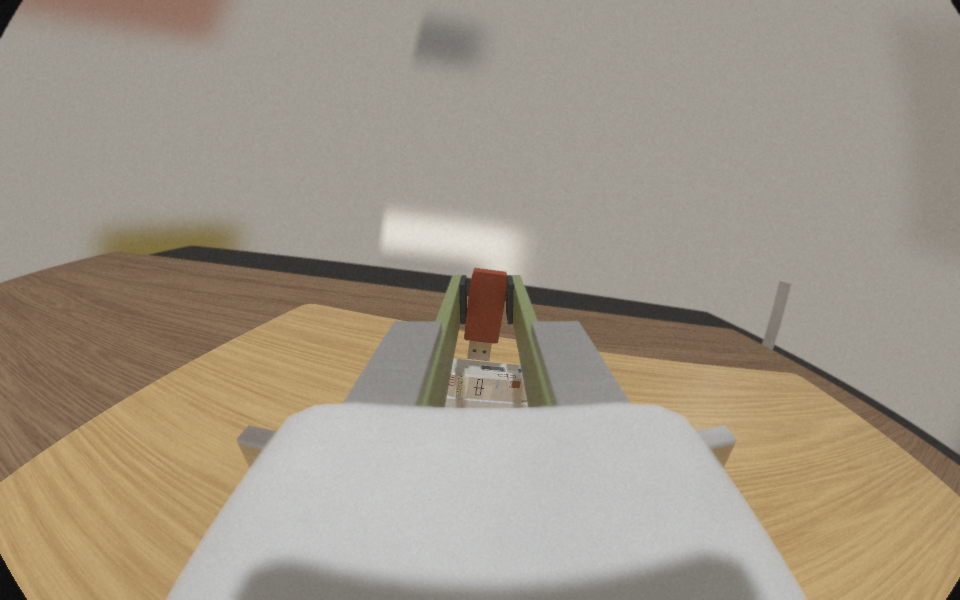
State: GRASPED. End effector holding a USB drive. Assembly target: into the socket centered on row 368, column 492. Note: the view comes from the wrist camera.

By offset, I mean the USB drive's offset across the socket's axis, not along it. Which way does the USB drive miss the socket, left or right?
left
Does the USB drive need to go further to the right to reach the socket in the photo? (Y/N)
Y
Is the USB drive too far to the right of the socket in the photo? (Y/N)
N
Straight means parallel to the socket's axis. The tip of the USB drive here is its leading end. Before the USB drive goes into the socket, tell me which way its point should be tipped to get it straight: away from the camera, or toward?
Toward
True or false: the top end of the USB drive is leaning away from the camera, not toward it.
False
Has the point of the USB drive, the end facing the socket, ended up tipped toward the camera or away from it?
Away from it
